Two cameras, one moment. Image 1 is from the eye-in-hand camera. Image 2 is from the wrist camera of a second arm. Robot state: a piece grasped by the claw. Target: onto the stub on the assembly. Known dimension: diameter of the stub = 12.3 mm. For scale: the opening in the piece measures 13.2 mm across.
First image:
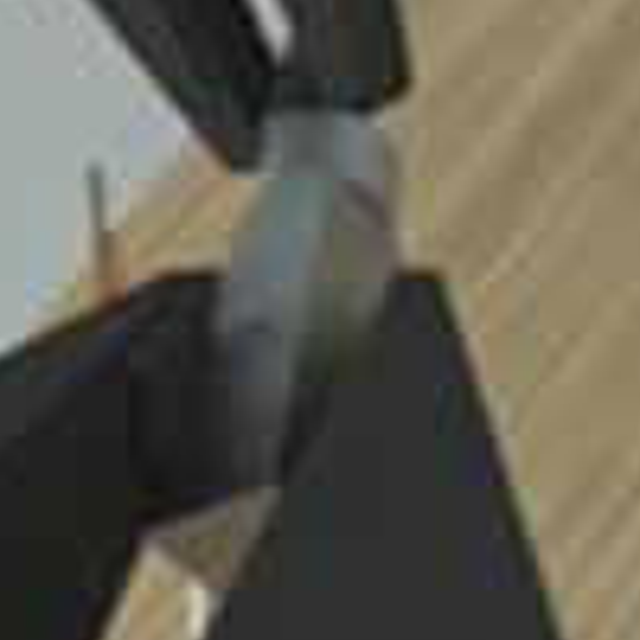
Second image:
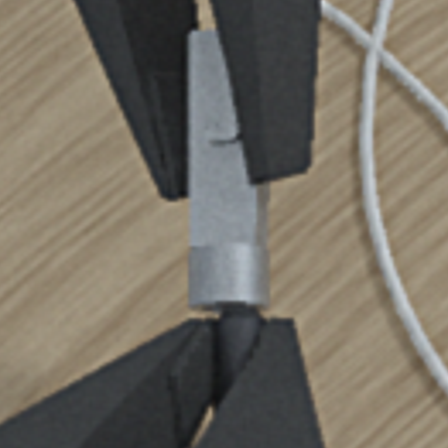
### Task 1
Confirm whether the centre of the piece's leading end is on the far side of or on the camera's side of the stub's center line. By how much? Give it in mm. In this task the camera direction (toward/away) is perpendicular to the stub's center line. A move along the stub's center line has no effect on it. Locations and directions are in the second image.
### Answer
4.2 mm to the far side
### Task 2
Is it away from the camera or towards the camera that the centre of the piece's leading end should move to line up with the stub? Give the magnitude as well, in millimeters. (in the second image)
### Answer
4.2 mm towards
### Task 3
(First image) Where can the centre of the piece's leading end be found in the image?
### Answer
[333, 166]
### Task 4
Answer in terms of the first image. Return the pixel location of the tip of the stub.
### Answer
[298, 153]
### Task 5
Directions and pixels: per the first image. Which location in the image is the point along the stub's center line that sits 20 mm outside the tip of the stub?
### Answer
[270, 251]
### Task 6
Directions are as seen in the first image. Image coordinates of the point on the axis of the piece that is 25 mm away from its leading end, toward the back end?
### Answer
[308, 292]
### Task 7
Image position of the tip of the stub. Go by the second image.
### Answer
[241, 311]
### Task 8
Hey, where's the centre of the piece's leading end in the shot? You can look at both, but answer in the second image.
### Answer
[229, 308]
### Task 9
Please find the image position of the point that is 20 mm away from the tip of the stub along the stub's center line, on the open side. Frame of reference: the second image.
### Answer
[244, 223]
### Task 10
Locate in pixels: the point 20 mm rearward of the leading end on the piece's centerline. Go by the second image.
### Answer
[230, 223]
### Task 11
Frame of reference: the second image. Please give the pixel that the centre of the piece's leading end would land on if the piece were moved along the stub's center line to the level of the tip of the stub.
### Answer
[229, 313]
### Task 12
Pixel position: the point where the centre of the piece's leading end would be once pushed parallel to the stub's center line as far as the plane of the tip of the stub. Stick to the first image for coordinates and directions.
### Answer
[334, 161]
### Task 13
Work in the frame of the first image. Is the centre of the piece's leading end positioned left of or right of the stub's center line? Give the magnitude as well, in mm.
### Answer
5.1 mm right
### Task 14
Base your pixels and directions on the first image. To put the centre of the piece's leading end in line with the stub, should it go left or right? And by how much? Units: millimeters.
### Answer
5.1 mm left
